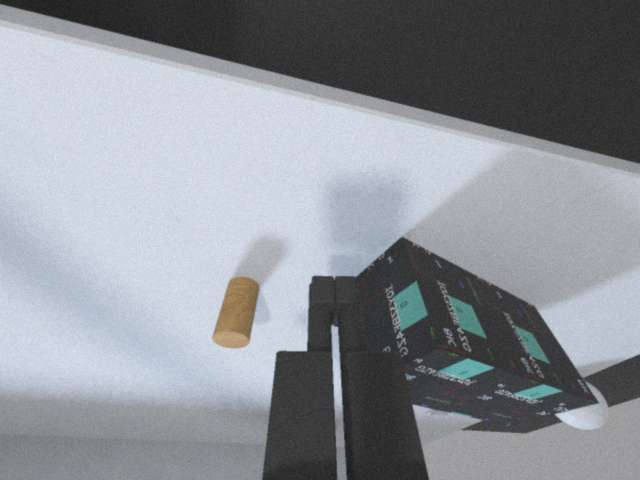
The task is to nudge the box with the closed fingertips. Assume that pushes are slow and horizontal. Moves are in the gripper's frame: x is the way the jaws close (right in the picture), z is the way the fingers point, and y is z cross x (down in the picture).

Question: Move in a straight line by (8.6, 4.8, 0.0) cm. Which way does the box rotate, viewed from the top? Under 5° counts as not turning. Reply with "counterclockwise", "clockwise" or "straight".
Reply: clockwise
